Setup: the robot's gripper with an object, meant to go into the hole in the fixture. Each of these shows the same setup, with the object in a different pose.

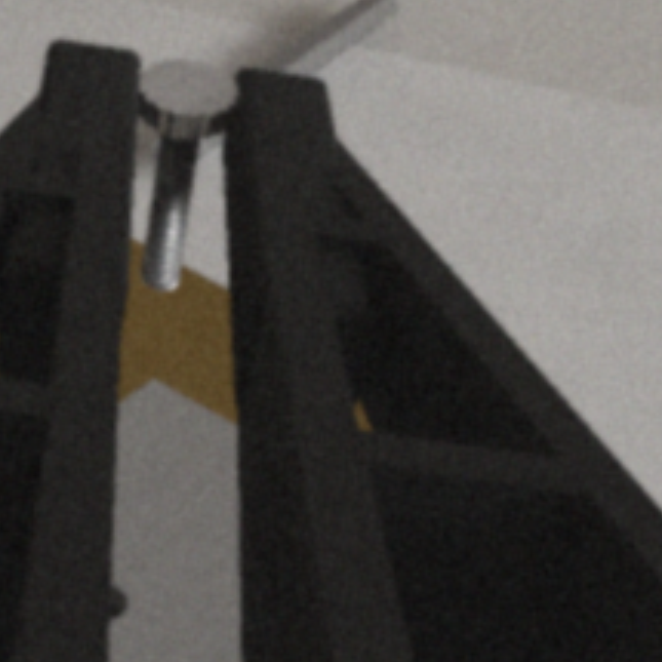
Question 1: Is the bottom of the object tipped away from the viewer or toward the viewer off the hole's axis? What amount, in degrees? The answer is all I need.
Away, 5°
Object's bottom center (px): (159, 278)
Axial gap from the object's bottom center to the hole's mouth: 29.1 mm

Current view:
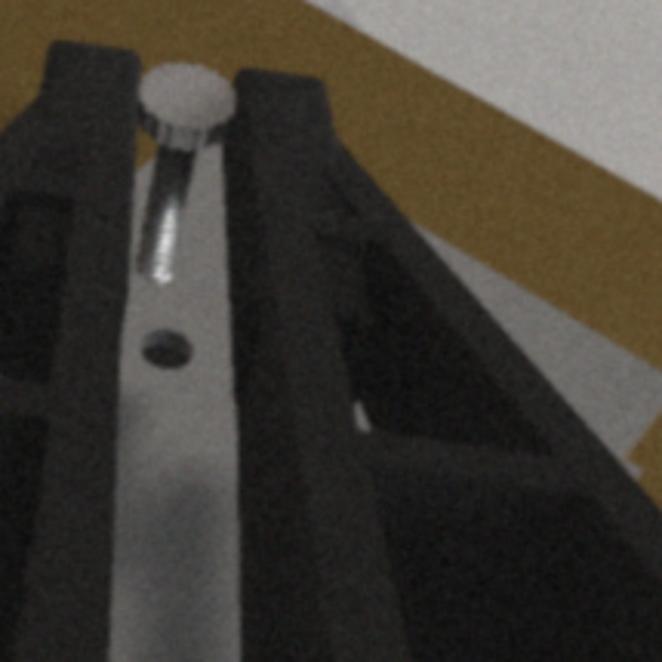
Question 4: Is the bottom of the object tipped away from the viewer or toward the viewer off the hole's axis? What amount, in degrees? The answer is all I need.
0°
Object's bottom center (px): (153, 269)
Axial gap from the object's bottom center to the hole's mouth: 7.7 mm

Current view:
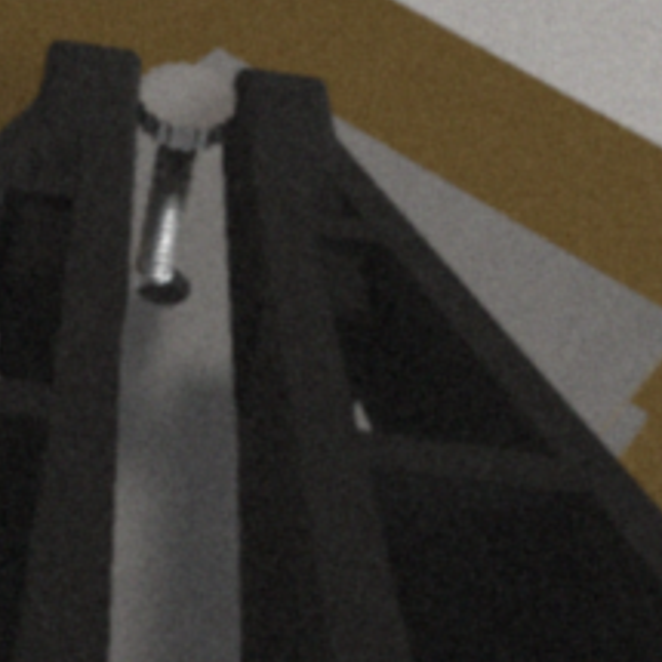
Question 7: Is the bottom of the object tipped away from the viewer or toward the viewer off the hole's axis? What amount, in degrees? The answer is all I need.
0°
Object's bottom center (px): (153, 269)
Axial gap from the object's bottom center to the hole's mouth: 1.5 mm

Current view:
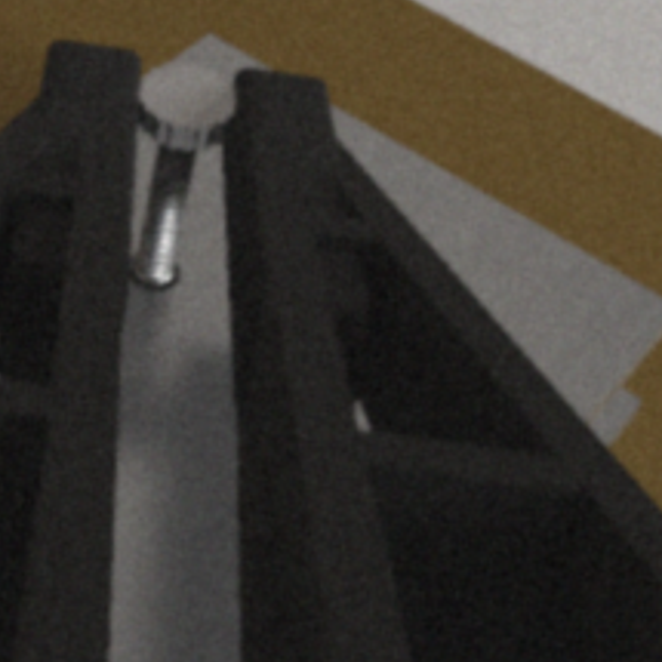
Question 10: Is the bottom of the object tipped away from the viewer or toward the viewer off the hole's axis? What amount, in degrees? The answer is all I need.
0°
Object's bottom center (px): (153, 269)
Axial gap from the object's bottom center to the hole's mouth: 0.2 mm

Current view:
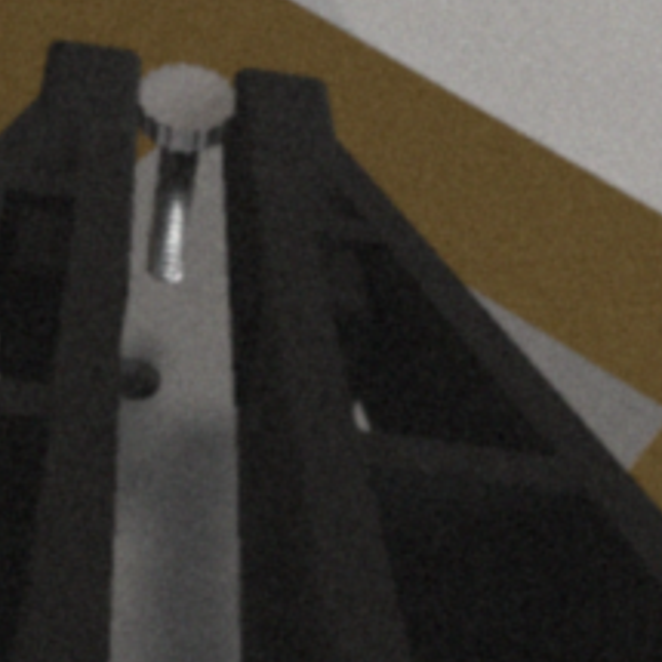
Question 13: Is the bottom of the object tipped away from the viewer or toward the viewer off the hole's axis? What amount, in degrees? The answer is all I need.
0°
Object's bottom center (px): (163, 269)
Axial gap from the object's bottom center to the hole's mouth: 4.6 mm

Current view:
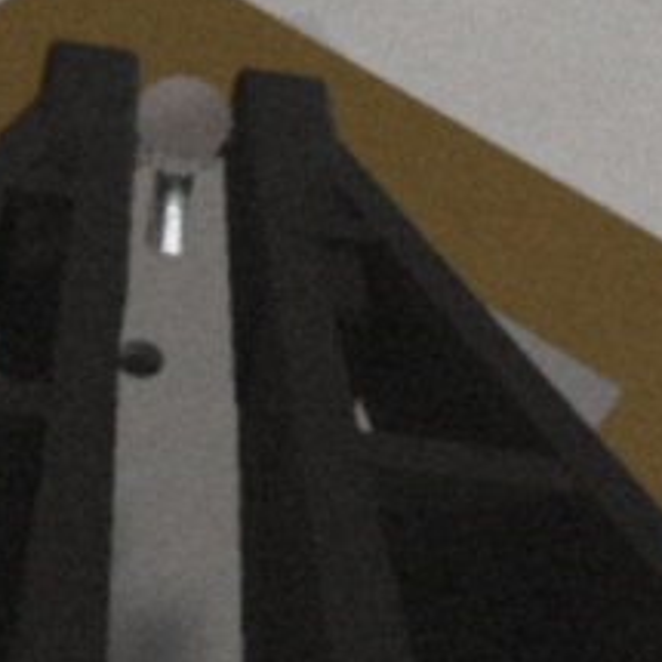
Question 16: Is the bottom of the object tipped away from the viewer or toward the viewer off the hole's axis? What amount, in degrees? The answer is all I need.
Away, 16°
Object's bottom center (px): (165, 241)
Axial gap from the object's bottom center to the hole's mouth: 16.3 mm

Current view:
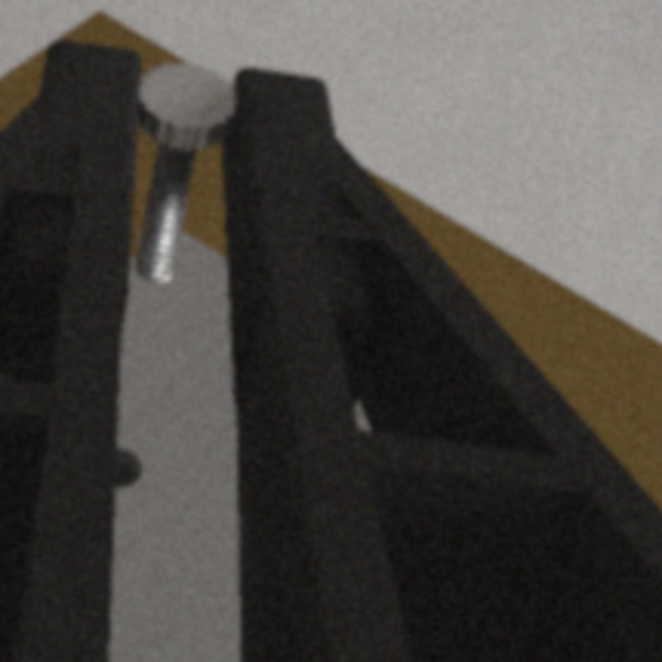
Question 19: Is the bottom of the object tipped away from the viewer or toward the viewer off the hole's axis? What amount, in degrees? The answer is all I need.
0°
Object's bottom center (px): (153, 269)
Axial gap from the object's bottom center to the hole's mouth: 24.6 mm

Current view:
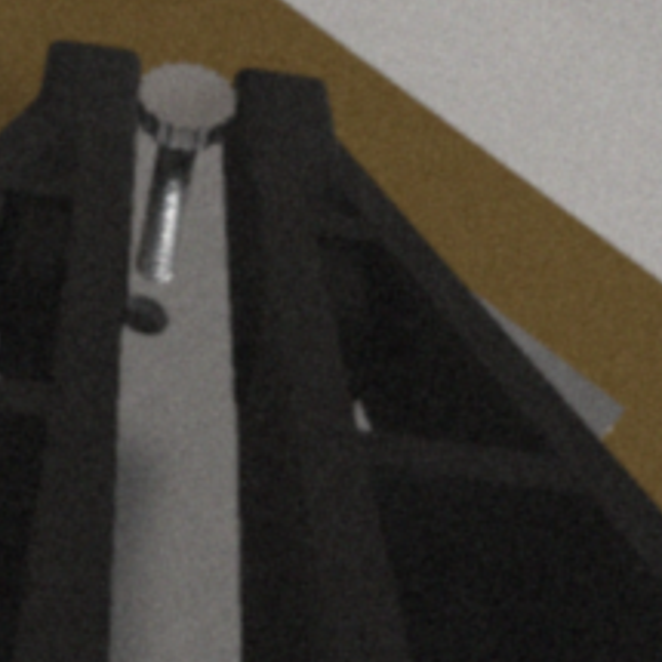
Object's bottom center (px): (153, 269)
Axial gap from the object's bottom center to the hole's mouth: 5.6 mm
